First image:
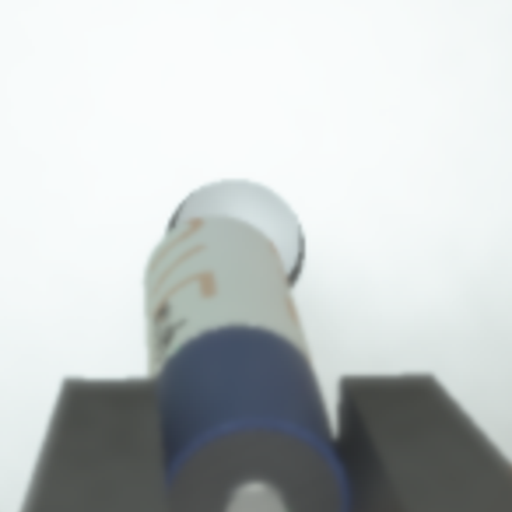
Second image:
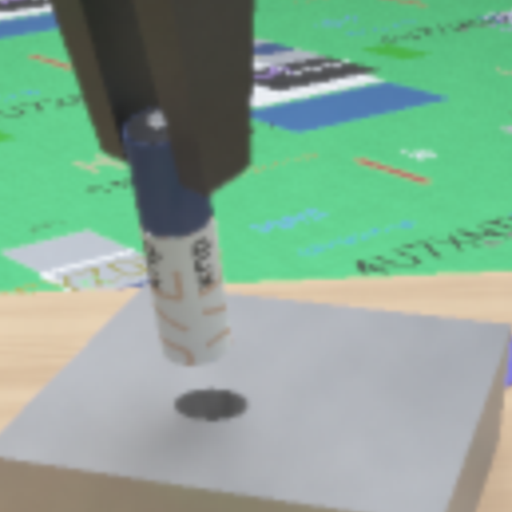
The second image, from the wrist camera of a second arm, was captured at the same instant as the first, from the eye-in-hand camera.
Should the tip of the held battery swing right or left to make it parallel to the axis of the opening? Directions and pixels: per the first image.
Right
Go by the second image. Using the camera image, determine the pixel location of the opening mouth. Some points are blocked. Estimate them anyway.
x=211, y=404
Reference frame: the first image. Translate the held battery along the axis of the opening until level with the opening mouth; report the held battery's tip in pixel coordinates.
x=217, y=272
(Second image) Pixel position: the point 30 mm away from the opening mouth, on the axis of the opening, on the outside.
x=212, y=266
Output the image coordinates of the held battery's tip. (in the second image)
x=196, y=345
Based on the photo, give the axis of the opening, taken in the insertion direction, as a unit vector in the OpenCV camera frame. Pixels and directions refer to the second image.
[0.02, 0.86, 0.51]
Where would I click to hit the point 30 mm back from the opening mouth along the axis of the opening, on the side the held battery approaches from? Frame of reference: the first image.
x=229, y=266
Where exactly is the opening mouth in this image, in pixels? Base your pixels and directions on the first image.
x=233, y=249
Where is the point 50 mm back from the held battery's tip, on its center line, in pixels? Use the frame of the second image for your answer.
x=161, y=124
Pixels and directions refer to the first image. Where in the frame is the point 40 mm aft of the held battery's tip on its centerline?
x=244, y=451
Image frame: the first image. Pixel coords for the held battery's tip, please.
x=213, y=281
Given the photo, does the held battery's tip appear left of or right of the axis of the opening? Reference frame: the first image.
Left
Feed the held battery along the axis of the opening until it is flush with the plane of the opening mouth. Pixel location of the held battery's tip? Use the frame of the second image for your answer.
x=196, y=405
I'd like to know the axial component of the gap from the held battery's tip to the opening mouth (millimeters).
13.5 mm
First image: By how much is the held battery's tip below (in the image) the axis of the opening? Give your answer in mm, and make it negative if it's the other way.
+2.6
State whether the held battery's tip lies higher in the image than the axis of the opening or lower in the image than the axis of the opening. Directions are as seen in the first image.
Lower
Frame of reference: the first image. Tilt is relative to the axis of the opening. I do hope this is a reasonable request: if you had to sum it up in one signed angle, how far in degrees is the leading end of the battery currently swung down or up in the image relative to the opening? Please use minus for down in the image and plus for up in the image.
+16°
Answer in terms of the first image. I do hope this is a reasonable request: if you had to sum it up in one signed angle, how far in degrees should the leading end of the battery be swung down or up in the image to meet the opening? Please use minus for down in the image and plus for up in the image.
-16°
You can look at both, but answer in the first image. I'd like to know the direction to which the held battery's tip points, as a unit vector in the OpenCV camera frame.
[0.00, -0.19, 0.98]
